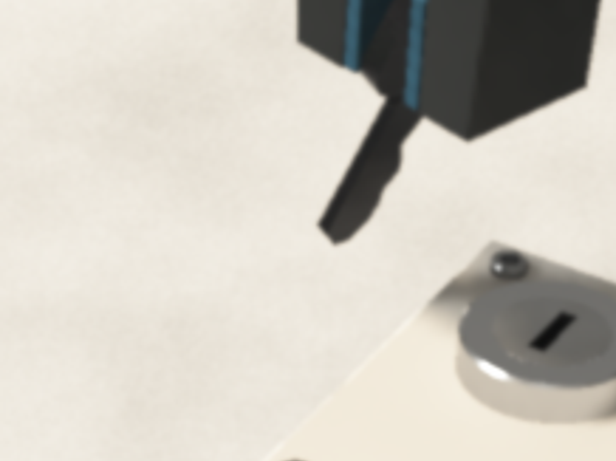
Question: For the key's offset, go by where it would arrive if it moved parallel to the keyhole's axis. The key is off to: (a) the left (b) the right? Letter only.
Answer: a

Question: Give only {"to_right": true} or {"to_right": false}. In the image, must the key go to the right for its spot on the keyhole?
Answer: {"to_right": true}

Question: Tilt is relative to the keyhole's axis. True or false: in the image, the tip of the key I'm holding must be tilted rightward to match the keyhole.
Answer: True

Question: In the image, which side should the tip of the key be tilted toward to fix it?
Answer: Right

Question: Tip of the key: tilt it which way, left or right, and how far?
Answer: 19° to the right

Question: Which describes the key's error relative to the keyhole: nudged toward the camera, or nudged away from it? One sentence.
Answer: It's nudged away from the camera.

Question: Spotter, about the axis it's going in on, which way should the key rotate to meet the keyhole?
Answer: Counterclockwise

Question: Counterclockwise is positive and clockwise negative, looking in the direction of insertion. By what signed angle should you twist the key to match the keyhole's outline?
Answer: +17°

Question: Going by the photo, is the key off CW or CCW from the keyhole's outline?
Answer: It's off 17° CW.

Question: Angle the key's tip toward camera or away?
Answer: toward

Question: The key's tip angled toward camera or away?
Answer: away

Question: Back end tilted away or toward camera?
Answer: toward
